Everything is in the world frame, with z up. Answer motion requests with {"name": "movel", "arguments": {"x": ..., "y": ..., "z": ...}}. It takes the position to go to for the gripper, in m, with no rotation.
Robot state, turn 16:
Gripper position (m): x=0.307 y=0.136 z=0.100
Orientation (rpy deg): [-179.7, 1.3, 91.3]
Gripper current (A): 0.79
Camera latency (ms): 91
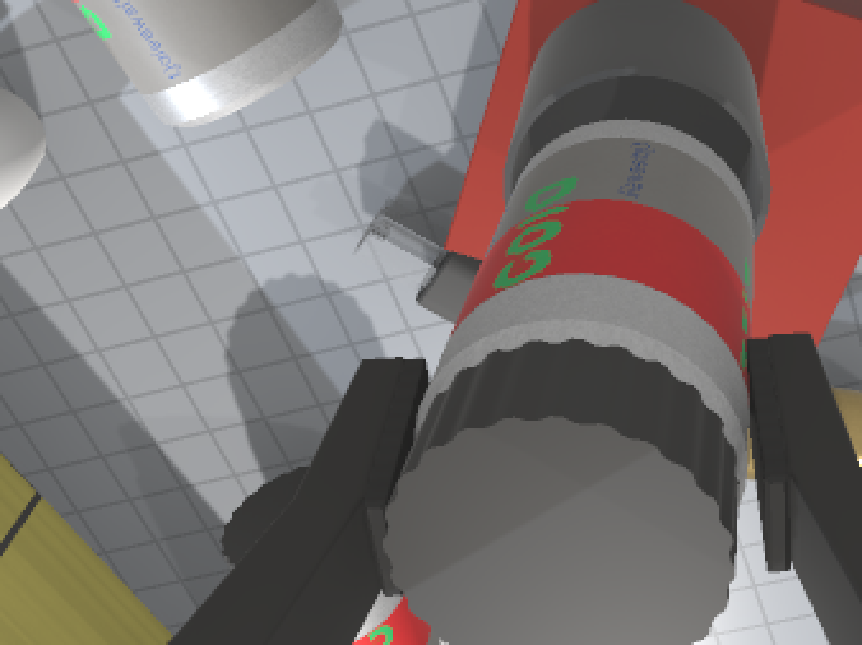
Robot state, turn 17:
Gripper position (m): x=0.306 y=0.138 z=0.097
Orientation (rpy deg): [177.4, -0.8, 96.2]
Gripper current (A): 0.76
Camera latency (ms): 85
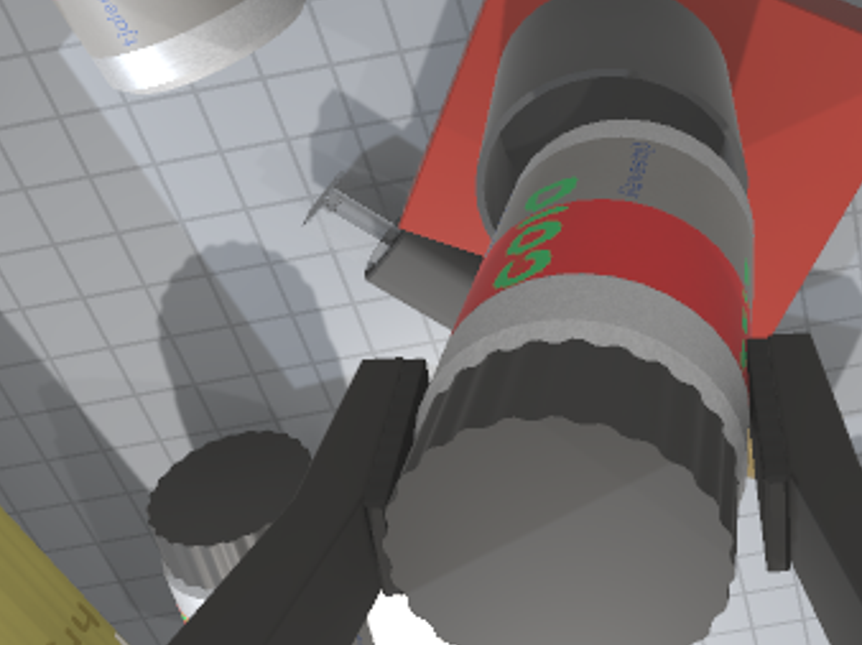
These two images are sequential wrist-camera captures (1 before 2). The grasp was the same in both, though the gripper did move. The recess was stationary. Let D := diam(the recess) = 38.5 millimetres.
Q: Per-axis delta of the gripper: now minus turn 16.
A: x=-0.001 y=0.002 z=-0.003
